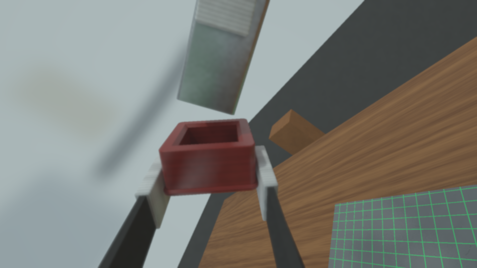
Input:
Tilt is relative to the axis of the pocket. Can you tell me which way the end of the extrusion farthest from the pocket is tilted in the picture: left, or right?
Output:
Right
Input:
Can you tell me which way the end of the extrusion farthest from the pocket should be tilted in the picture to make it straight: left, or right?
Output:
Left
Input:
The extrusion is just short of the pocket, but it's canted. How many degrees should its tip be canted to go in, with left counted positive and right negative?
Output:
-19°
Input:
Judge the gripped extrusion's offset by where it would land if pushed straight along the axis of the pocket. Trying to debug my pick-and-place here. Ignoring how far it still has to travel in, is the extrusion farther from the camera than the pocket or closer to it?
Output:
Farther
